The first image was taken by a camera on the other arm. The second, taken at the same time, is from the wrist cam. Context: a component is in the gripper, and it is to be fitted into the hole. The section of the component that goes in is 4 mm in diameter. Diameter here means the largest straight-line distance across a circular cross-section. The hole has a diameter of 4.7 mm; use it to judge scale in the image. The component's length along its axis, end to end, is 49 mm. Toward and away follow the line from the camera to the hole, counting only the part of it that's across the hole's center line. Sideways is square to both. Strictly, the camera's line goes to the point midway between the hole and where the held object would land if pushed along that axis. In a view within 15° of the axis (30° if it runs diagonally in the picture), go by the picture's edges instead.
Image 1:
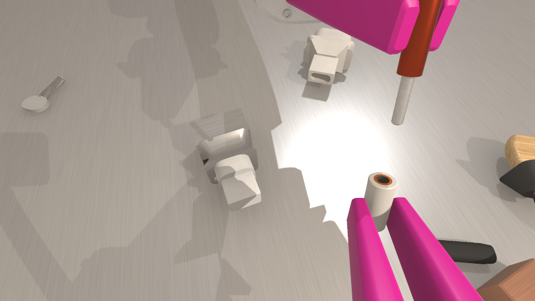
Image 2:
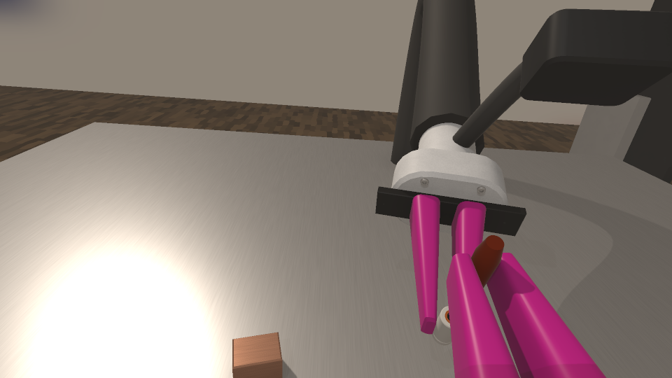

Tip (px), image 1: (396, 123)
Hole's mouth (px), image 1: (382, 179)
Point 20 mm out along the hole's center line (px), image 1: (394, 133)
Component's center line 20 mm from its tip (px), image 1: (410, 67)
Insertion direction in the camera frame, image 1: [0.02, 0.85, 0.53]
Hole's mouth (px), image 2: (452, 317)
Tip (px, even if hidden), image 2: (456, 309)
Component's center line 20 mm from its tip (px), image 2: (469, 287)
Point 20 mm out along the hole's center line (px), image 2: (463, 298)
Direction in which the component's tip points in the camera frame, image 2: [0.04, 0.65, 0.76]
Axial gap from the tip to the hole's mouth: 20.9 mm
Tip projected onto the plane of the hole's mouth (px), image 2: (445, 328)
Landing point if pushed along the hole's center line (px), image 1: (385, 170)
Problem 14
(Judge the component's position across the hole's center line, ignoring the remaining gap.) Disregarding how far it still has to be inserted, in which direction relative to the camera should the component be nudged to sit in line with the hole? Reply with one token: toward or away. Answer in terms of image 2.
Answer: away
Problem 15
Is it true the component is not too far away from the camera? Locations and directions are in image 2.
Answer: Yes
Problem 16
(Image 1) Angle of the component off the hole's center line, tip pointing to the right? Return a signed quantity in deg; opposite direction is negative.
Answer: 0
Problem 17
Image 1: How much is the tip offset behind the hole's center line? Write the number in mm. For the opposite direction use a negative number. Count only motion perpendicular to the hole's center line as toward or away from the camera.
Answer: 6.3
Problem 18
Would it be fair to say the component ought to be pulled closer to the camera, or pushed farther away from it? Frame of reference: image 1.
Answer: pulled
